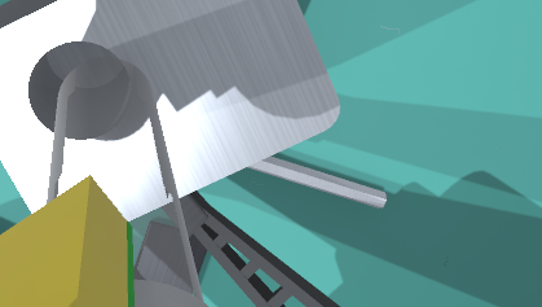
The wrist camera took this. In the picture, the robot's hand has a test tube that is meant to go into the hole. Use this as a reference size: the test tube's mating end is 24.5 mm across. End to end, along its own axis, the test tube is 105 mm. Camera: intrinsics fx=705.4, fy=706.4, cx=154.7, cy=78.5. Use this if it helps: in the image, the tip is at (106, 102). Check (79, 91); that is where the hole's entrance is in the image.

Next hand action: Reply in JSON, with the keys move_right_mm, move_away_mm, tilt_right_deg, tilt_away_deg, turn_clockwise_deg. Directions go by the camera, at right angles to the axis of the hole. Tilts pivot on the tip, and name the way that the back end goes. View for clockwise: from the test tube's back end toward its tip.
{"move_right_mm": -6.9, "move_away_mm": -1.5, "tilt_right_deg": -3, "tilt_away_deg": -4, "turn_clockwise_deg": 0}
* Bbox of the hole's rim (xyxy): [28, 41, 131, 139]
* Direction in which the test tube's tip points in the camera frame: [-0.09, -0.34, 0.93]
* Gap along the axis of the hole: 0.002 m
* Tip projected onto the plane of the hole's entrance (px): (106, 99)
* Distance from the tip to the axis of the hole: 0.007 m
